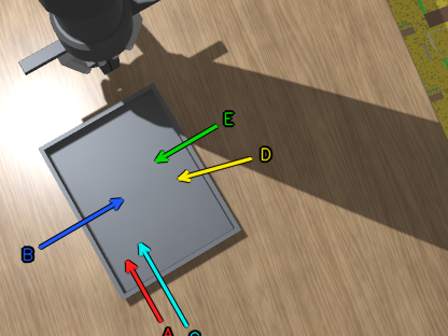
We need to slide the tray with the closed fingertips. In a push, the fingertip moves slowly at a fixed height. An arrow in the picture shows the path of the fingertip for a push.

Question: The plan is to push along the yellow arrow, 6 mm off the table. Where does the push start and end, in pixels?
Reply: From (250, 158) to (179, 178)

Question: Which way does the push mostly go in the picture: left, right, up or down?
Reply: left

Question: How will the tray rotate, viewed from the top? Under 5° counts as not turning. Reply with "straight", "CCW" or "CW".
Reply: straight
